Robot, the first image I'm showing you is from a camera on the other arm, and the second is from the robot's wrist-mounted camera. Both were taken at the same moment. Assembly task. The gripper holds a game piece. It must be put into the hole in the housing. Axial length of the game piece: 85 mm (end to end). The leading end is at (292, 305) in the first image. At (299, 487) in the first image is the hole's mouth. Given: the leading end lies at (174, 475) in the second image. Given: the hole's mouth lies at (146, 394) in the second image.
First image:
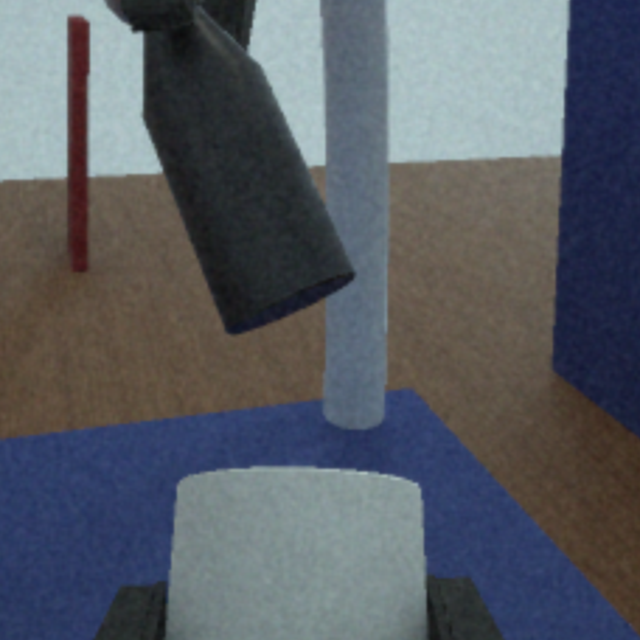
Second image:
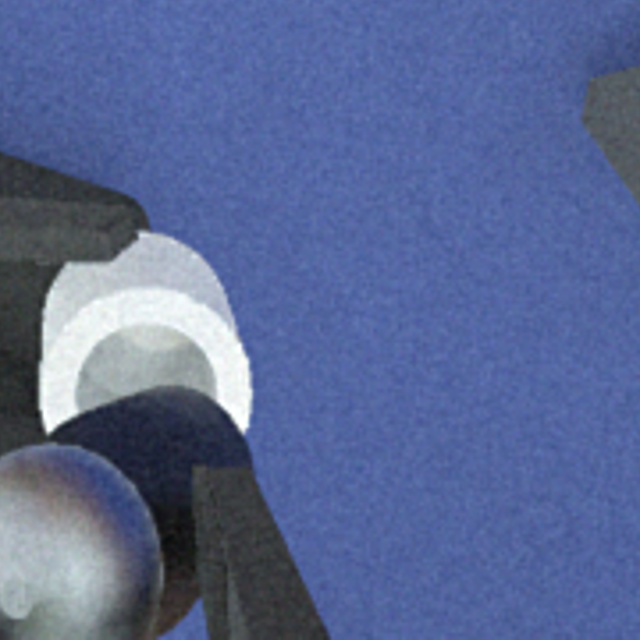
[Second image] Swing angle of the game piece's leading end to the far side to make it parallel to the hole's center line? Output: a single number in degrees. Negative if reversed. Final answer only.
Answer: -24.4

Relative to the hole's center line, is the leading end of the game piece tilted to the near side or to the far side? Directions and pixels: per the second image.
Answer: Far side

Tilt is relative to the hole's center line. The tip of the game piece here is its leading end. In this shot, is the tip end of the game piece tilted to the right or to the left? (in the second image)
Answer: It's tilted to the right.

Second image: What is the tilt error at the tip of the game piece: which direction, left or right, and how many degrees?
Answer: Right, 11.5°

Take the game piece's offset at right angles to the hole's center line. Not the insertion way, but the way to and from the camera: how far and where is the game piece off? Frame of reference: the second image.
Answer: 2 mm too close to the camera

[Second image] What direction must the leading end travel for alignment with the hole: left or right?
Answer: Left

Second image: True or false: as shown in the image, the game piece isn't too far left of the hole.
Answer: True
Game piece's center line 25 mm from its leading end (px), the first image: (240, 182)
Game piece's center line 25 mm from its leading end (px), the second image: (143, 499)
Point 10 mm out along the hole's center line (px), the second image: (150, 422)
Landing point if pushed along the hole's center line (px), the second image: (158, 382)
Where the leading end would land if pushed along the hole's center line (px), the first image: (288, 489)
